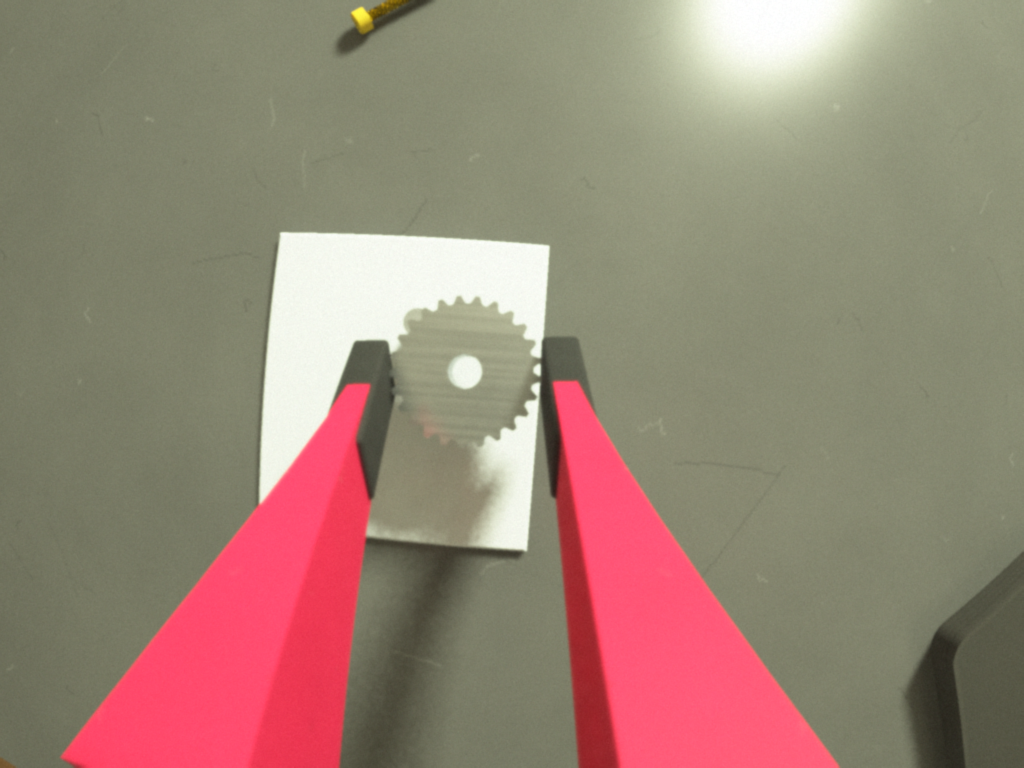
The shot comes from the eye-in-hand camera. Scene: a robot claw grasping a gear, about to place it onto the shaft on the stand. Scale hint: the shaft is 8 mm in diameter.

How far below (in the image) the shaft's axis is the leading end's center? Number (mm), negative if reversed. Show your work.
Leading end at (468, 372), shaft at (417, 322)
Gap along the axis ≈ 0.5 mm
Pushed straight on, it lands at (468, 372)
Its miss has a component of 50.7 px toward the bottom of the picture
Scale that way ≈ 3.65 px/mm
Offset = 50.7 / 3.65 = 13.9 mm
Final answer: +13.9
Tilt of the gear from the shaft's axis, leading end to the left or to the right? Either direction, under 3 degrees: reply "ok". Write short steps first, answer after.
Leading end at (468, 372)
10 mm back along its center line: (465, 371)
If it were straight, that would be at (465, 371)
The difference has a component of 0.4 px to the left
At about 3.92 px/mm, that's 0.4 / 3.92 = 0.1 mm
Its rear end leans asin(0.1 / 10) = 1° that way, so its leading end points to the right
Final answer: ok
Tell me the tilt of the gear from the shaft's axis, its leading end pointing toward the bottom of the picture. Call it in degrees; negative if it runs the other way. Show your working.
Leading end at (468, 372)
10 mm back along its center line: (465, 371)
If it were straight, that would be at (465, 371)
The difference has a component of 0.5 px toward the bottom of the picture
At about 3.93 px/mm, that's 0.5 / 3.93 = 0.1 mm
Its rear end leans asin(0.1 / 10) = 1° that way, so its leading end points toward the top of the picture
Final answer: -1
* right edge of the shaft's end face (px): (431, 321)
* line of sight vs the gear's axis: 4 degrees
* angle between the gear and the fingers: 35 degrees
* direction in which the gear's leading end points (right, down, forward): [-0.01, 0.00, 1.00]
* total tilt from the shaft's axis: 1 degree
